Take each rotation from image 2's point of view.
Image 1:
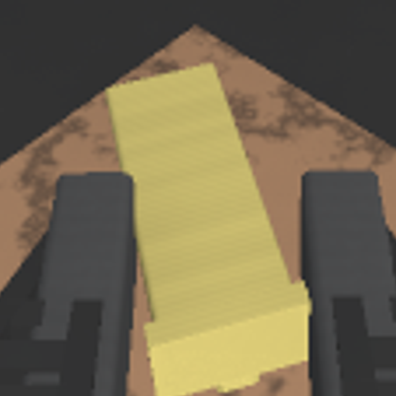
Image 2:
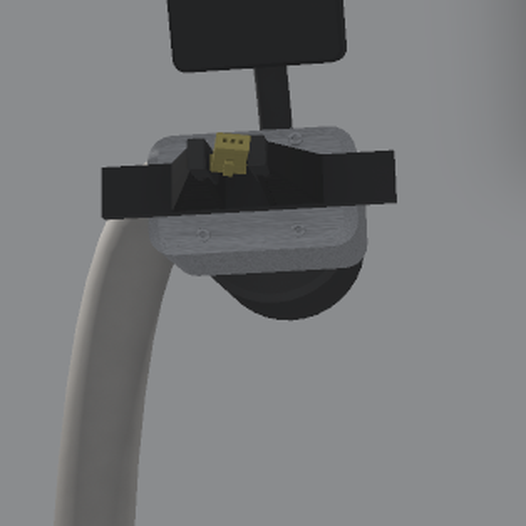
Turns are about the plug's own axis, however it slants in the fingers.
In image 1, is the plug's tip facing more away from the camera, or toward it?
away
